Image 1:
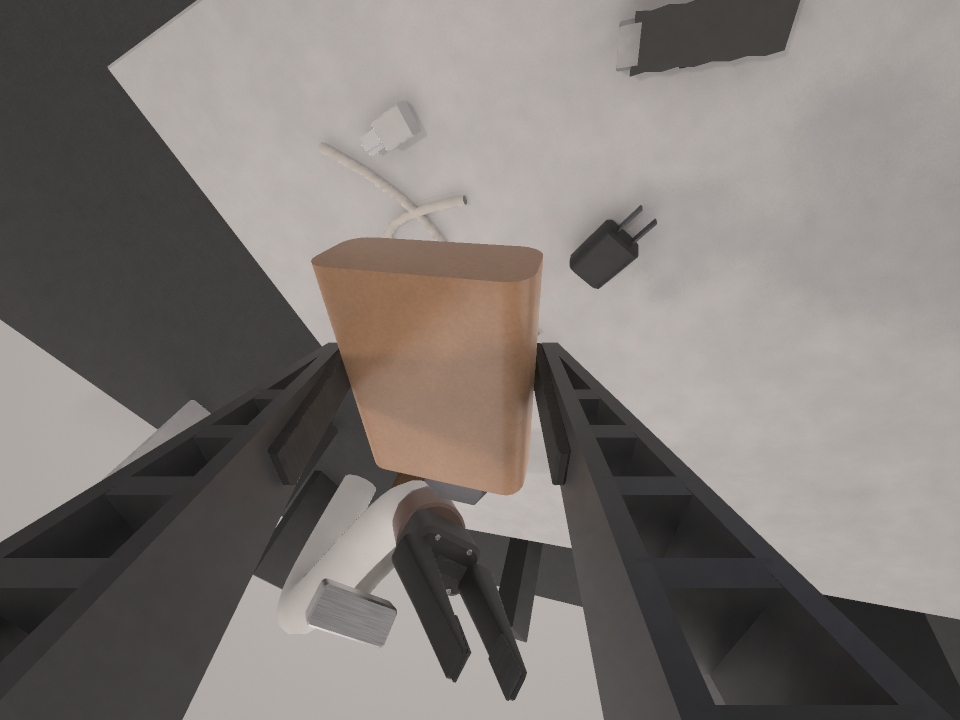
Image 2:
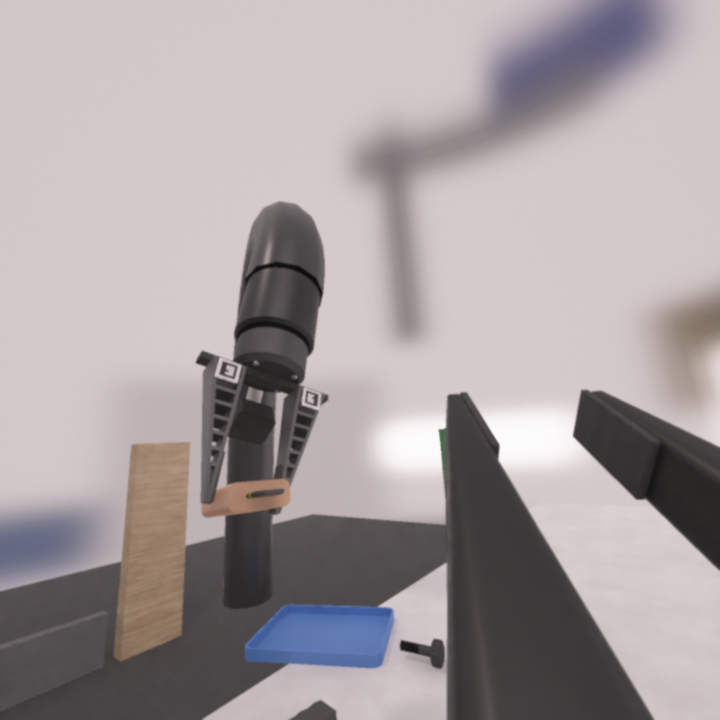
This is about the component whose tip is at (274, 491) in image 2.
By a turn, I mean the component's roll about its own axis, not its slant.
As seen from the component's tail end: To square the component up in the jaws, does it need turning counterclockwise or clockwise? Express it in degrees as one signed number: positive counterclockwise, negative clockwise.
14.9
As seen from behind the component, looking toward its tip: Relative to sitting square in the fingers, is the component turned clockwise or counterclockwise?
Clockwise
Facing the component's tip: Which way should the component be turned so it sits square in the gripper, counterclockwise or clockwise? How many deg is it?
Clockwise, 14.9°
